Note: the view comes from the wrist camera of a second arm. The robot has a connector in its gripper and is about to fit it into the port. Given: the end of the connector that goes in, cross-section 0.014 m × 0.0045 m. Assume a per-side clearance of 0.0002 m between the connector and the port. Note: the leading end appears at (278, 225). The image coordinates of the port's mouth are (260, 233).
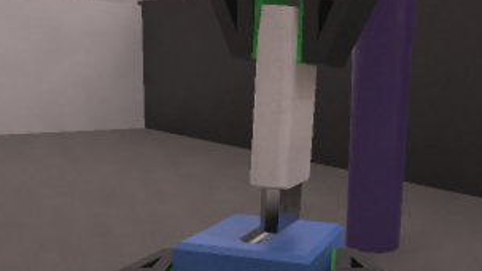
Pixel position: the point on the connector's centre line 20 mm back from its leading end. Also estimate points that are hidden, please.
(284, 128)

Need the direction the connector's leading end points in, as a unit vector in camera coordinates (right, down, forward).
[-0.08, 0.99, 0.15]

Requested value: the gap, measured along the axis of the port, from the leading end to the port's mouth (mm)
2.3

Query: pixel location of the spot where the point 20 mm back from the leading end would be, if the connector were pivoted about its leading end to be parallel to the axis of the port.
(281, 128)

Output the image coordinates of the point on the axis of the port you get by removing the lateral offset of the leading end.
(260, 222)

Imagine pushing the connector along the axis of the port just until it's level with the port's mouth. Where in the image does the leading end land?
(278, 236)

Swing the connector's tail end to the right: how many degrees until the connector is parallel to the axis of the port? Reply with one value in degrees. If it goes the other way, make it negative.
-2

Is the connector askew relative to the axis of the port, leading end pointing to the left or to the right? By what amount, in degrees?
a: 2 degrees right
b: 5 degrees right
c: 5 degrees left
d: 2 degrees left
d

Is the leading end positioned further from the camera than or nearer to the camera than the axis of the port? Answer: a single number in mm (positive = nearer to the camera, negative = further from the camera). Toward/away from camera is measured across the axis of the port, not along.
+2.0
